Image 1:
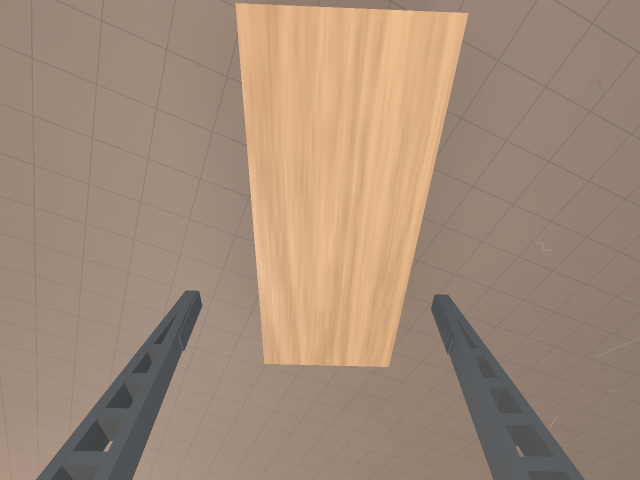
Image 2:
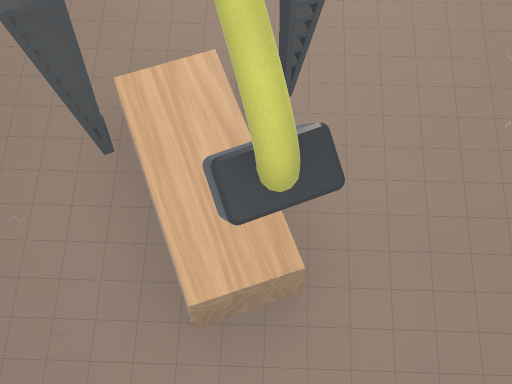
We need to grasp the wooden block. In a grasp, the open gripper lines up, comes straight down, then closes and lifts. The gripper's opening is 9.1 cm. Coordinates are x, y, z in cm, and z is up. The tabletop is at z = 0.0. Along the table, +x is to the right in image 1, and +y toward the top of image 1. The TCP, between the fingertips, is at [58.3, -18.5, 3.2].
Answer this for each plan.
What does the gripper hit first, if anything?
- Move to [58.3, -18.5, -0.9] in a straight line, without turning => The table
